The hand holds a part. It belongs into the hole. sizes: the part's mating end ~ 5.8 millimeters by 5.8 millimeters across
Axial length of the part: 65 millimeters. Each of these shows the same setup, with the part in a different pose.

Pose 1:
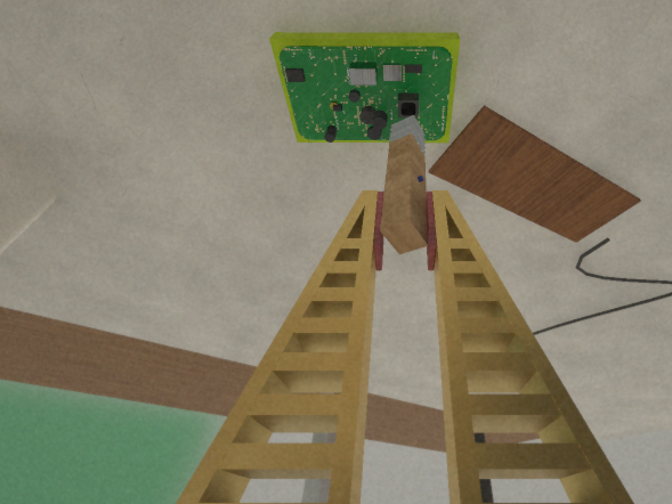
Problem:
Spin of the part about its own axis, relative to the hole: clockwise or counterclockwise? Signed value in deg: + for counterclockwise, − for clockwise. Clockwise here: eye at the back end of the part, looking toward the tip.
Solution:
28
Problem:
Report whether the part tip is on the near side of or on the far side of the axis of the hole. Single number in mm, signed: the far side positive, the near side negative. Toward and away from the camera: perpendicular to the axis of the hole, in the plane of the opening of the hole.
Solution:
2.5
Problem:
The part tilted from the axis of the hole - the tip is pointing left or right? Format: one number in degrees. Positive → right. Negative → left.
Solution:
1
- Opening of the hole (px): (408, 109)
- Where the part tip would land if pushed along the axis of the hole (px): (408, 114)
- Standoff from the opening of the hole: 7.8 mm

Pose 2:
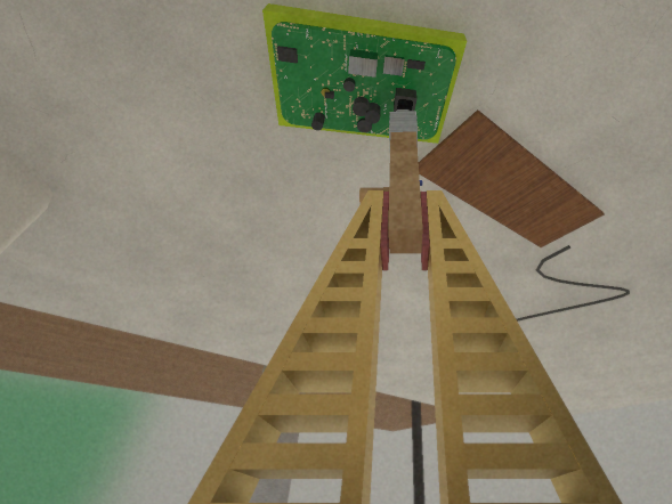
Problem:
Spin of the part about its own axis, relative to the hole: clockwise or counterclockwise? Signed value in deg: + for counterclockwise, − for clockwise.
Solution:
9
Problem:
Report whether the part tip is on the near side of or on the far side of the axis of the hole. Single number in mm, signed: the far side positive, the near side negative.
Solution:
1.8
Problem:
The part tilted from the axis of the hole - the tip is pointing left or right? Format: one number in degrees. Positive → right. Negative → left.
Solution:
0
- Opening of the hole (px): (404, 106)
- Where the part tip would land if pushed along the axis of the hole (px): (402, 109)
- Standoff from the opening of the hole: 4.1 mm

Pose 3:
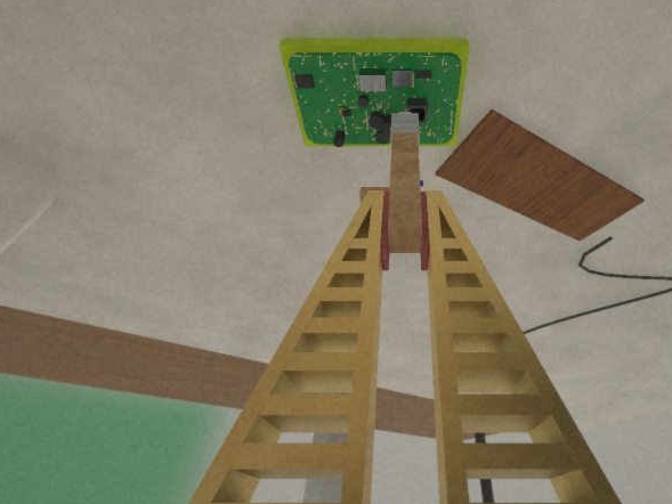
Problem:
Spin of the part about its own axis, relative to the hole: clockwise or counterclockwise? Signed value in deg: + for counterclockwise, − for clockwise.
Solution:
0
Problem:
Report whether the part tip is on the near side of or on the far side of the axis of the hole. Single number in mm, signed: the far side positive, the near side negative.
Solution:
-3.2
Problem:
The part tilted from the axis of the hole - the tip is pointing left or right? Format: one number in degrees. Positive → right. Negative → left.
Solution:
0
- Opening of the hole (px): (417, 114)
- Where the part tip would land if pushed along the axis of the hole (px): (405, 108)
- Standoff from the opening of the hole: 6.7 mm

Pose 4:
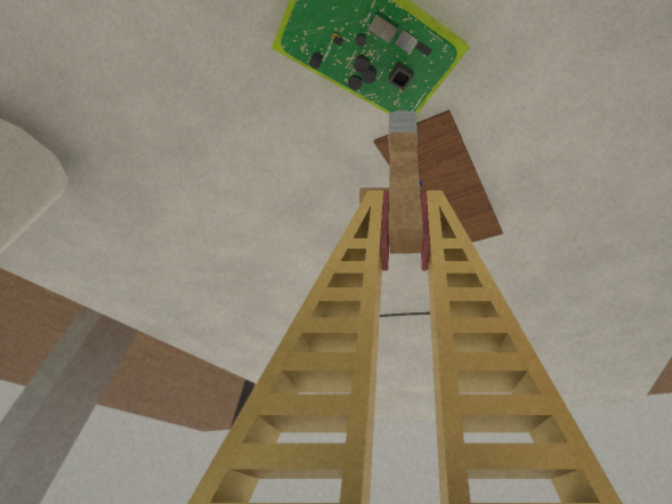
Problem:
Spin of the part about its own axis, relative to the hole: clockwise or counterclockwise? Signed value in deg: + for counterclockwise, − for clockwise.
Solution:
34
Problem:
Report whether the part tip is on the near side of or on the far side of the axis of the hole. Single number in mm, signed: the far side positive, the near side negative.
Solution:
2.7
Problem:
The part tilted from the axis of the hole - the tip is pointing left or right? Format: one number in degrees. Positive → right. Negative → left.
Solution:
-1
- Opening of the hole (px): (400, 79)
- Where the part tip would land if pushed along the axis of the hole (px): (402, 84)
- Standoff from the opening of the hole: 27.7 mm

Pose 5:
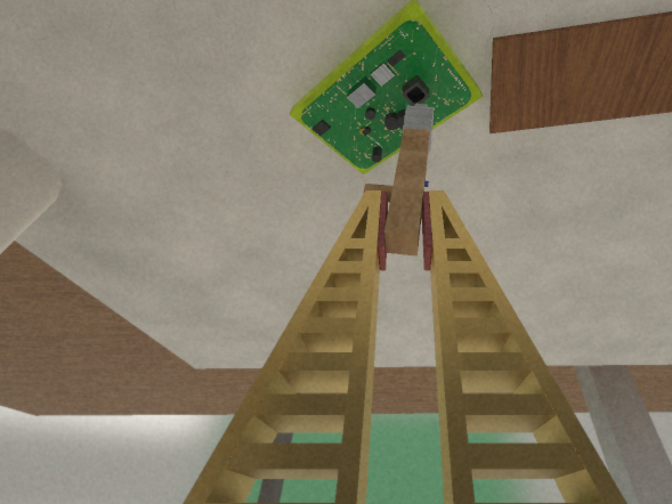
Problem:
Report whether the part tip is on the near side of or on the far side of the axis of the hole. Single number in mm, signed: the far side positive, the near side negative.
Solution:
0.6
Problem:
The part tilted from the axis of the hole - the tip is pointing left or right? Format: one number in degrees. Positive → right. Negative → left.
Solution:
7
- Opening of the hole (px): (415, 95)
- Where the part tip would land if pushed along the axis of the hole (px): (420, 96)
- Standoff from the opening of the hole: 10.8 mm

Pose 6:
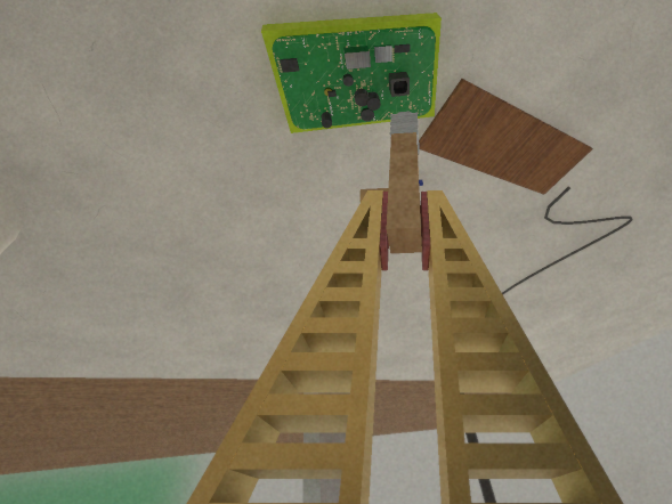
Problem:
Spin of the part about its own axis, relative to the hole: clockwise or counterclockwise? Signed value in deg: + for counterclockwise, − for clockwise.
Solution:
4
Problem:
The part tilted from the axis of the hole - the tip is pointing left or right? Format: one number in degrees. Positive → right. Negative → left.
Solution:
11
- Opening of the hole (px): (400, 87)
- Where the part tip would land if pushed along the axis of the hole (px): (394, 88)
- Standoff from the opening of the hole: 25.9 mm

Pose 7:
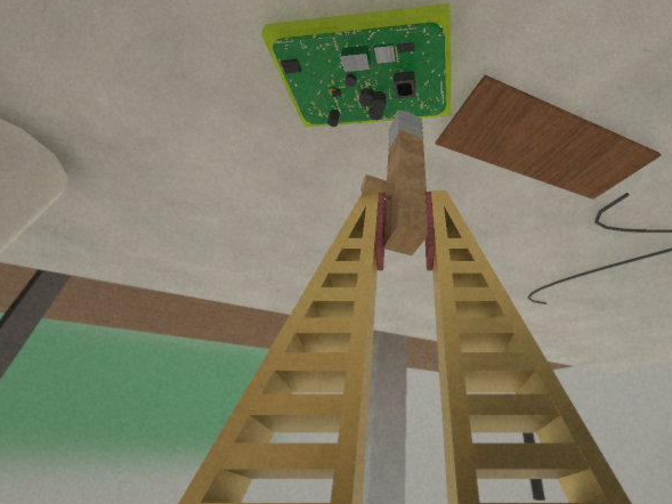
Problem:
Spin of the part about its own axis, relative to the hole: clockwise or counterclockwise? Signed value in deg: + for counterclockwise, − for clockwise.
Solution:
-30
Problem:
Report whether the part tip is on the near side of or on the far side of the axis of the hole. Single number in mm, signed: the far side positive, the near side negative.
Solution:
3.8
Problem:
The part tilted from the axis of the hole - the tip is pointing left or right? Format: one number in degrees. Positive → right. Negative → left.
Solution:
-1
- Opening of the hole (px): (404, 89)
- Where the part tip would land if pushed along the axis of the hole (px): (405, 96)
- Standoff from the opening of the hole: 14.4 mm

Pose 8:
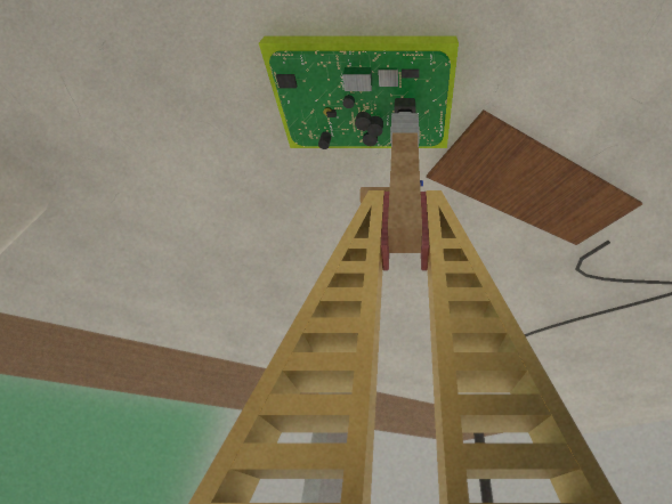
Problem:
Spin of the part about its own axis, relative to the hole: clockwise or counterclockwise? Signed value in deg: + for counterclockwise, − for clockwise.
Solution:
0
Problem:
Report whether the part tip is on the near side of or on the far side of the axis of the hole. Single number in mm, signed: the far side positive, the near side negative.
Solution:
0.0
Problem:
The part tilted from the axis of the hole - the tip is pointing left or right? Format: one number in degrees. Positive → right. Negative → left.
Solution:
0
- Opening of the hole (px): (405, 115)
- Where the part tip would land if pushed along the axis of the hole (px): (405, 115)
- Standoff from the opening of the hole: 1.1 mm
